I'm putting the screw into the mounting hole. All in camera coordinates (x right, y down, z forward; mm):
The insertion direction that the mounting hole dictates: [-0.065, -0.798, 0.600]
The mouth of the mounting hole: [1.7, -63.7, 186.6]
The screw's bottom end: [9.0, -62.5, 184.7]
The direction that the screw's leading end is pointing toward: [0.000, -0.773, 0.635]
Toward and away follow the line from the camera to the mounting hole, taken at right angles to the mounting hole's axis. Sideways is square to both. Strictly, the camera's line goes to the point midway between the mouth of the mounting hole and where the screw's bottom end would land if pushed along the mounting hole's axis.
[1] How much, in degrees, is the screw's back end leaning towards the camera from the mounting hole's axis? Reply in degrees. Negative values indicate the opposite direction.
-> 3
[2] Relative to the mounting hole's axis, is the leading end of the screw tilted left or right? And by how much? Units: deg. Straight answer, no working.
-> Right, 3°
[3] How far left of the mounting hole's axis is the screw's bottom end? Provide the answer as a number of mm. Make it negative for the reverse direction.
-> -7.2
